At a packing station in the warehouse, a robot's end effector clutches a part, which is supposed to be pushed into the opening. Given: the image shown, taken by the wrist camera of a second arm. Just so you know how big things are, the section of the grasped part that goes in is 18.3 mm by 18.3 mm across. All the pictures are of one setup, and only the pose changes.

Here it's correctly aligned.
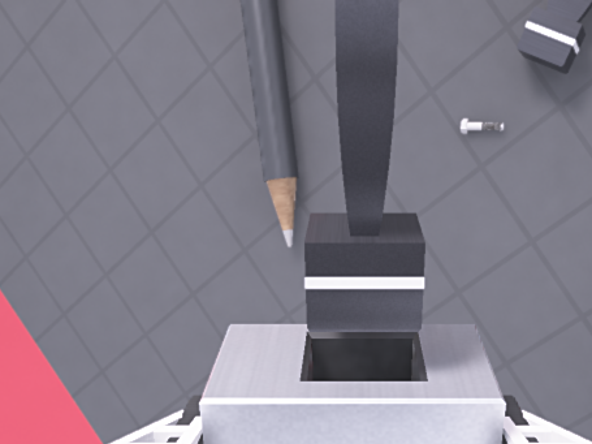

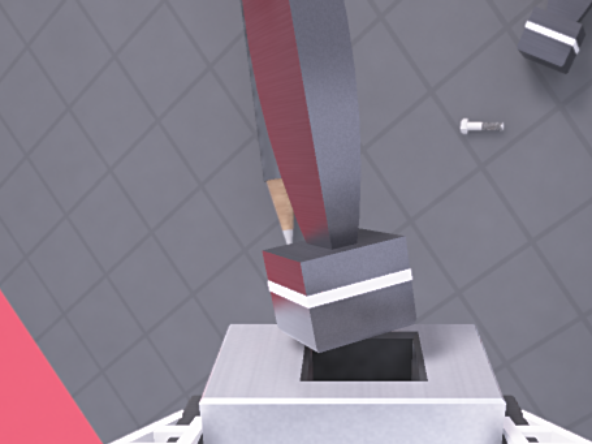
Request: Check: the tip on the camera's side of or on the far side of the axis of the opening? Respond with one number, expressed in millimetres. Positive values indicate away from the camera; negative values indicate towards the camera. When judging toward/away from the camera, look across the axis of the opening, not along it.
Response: 0.0
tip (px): [345, 328]
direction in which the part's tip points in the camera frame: [0.16, 0.92, 0.36]

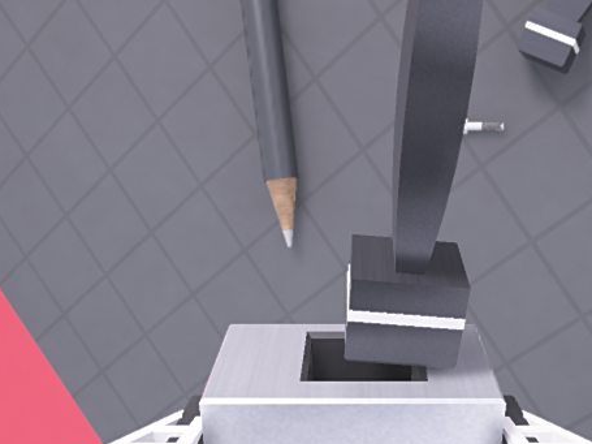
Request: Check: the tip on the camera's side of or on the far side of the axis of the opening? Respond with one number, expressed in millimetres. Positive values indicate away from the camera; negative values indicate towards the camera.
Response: -0.2
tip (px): [397, 338]
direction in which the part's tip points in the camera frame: [-0.08, 0.83, 0.55]

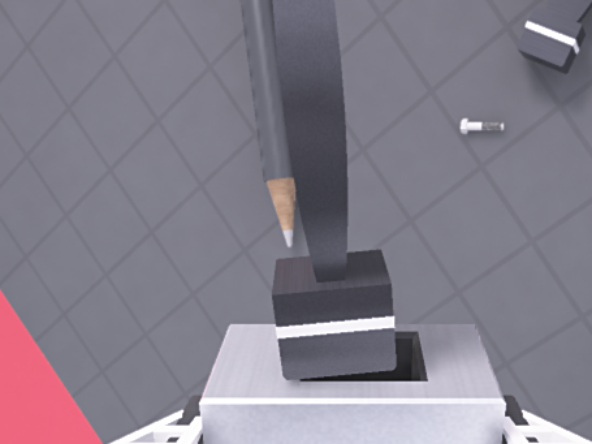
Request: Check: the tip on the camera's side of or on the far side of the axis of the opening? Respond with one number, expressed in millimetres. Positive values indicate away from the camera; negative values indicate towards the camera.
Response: -2.6
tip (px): [338, 352]
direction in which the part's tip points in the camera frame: [0.08, 0.88, 0.46]

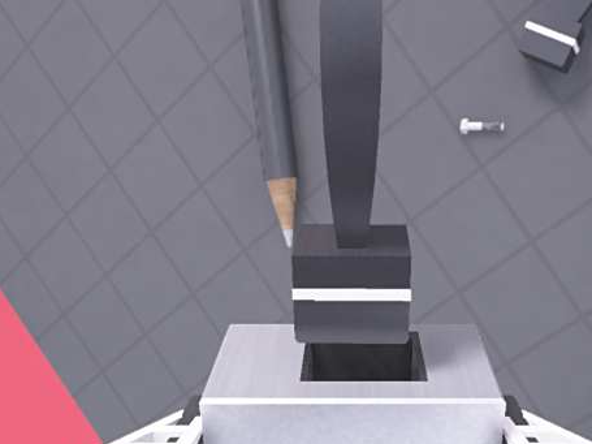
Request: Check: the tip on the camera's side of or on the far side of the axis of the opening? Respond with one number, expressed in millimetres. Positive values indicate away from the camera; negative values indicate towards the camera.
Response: 0.2
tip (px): [352, 322]
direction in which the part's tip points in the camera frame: [0.00, 0.89, 0.46]

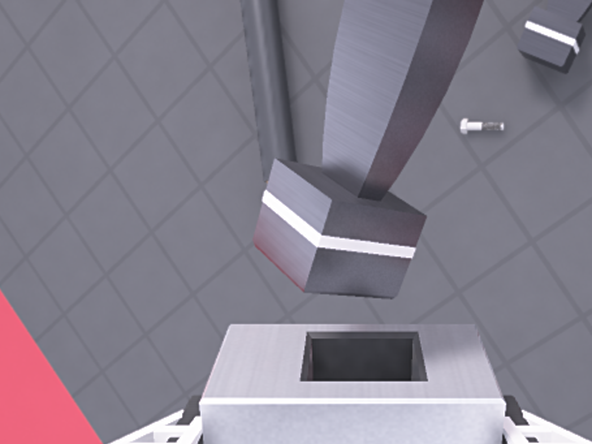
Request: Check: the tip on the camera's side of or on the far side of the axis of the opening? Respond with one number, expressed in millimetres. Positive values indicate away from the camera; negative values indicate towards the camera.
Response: -0.2
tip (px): [323, 272]
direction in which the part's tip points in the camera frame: [-0.31, 0.84, 0.44]

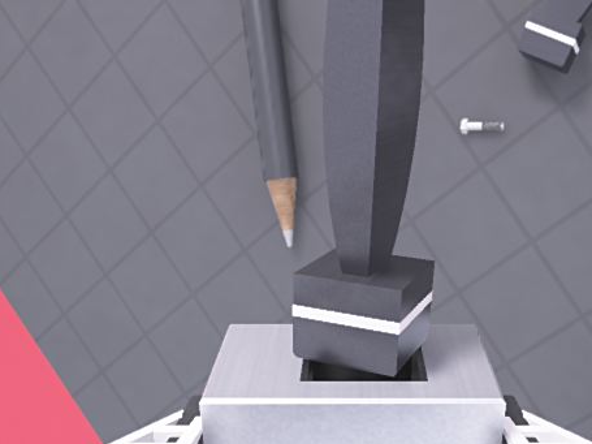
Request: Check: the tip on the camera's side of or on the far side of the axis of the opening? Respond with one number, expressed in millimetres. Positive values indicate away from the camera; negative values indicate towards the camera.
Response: 0.0
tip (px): [362, 348]
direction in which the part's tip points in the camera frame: [-0.04, 0.90, 0.44]

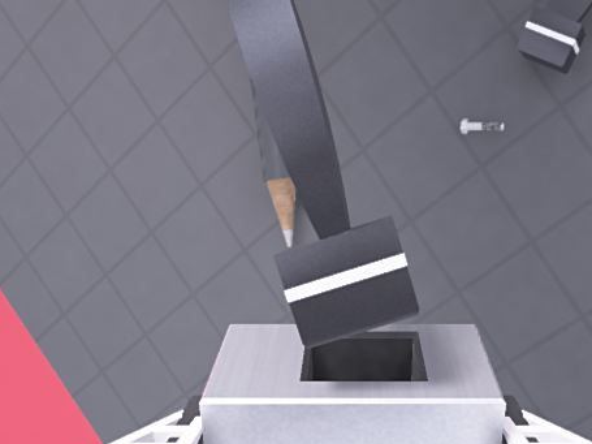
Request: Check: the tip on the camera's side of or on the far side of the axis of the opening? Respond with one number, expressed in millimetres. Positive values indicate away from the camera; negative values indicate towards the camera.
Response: -7.1
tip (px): [363, 322]
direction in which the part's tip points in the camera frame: [0.30, 0.93, 0.23]
